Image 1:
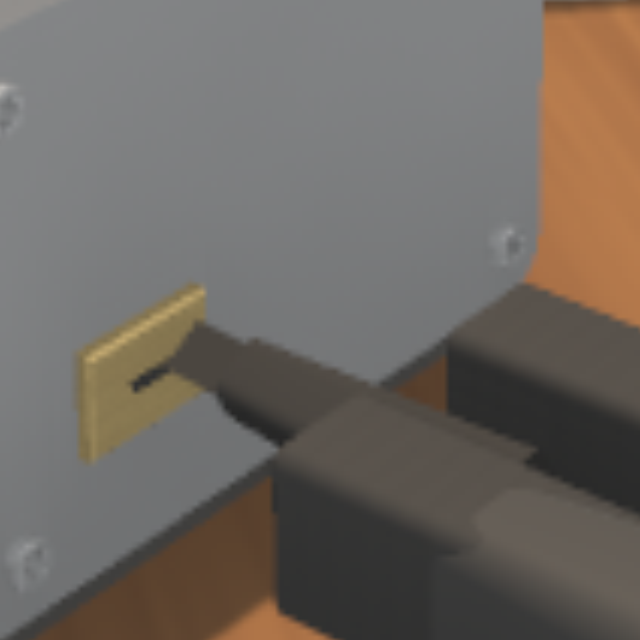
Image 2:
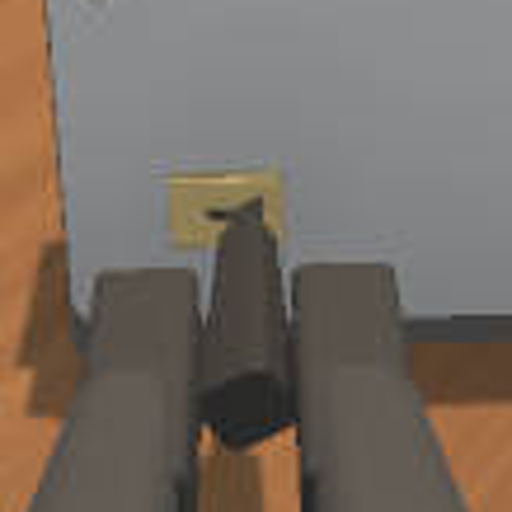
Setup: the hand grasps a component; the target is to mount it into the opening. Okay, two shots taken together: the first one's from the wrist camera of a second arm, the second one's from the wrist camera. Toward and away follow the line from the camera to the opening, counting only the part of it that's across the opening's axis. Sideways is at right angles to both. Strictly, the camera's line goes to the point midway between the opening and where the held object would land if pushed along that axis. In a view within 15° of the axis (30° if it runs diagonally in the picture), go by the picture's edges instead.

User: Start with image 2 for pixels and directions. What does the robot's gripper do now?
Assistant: Swing the component's tail end 2° toward the camera, pivoting on its tip. Roll it 31° clockwise, as seen from its tail end. Move the component 2.4 mm left and 1.7 mm away from the camera. Then slide it straight in.
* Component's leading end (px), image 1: (182, 347)
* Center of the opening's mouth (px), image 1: (151, 375)
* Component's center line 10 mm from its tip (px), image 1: (285, 398)
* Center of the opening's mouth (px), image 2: (226, 214)
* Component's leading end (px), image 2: (247, 206)
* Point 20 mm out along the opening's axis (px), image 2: (224, 329)
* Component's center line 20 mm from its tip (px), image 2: (247, 328)
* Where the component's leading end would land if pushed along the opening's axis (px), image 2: (247, 201)
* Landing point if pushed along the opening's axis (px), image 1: (173, 343)
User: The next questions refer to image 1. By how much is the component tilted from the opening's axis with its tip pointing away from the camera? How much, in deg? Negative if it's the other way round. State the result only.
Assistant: -1
